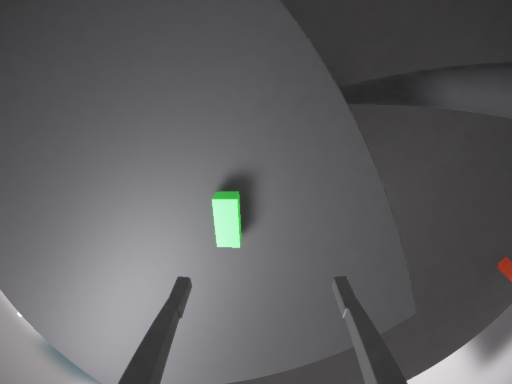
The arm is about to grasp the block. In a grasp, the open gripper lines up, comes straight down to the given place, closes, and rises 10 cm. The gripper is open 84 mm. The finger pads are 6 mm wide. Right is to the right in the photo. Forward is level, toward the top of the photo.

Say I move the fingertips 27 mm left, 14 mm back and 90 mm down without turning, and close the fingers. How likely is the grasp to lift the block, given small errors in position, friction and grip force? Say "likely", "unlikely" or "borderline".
borderline

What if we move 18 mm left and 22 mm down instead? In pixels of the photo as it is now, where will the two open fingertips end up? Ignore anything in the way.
(174, 258) and (297, 261)

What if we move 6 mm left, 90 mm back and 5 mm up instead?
(202, 358) and (303, 360)
